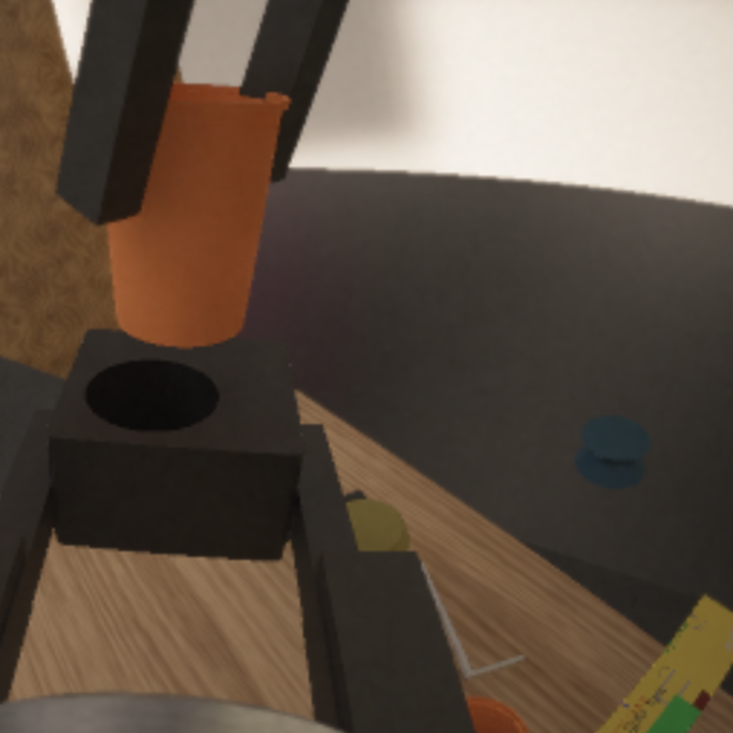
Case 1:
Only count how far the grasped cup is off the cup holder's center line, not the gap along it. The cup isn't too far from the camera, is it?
Yes, it is.
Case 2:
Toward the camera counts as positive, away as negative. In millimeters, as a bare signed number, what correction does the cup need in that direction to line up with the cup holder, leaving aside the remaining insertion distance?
8.7
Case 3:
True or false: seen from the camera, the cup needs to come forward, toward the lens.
True
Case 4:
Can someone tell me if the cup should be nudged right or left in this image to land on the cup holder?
It should be nudged left.
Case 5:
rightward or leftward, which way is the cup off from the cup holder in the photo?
rightward
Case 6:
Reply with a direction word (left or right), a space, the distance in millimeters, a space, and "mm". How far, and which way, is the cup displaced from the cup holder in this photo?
right 6.3 mm
